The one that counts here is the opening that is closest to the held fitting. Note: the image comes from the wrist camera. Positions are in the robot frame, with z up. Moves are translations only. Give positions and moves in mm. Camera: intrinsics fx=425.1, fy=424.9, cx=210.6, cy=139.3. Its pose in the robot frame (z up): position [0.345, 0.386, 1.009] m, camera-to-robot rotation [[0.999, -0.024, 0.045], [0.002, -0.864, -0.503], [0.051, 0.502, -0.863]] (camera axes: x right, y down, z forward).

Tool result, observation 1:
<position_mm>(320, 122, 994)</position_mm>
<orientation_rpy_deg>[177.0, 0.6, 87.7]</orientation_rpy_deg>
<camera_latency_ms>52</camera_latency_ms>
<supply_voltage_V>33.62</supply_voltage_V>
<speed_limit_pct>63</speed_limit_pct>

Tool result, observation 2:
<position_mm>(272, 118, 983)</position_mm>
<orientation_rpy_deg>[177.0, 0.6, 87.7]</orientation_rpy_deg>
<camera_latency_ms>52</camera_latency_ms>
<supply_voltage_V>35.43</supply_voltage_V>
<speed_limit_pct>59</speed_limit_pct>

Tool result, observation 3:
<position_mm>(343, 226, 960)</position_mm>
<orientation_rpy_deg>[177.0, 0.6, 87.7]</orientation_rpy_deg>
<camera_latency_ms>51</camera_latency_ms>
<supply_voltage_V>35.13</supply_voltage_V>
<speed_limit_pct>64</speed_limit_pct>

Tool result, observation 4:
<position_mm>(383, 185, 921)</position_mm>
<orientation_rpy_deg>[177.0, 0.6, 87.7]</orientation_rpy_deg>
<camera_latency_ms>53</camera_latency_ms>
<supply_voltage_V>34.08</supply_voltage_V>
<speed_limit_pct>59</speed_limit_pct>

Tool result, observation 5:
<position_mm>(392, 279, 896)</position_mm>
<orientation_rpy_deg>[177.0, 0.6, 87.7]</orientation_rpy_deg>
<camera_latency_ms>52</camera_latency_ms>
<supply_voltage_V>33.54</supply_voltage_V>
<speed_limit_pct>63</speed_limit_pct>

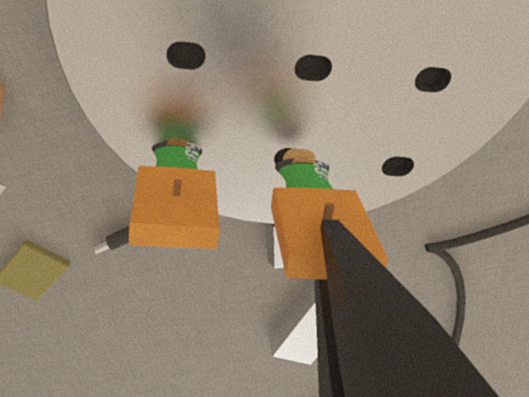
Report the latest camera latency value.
52 ms

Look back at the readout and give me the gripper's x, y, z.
(392, 279, 896)

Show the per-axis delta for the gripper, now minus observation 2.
(120, 161, -87)

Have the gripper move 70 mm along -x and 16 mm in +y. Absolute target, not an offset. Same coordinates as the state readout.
(322, 295, 896)

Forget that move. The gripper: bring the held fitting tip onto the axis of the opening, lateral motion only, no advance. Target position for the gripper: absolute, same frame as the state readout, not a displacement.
(391, 271, 896)
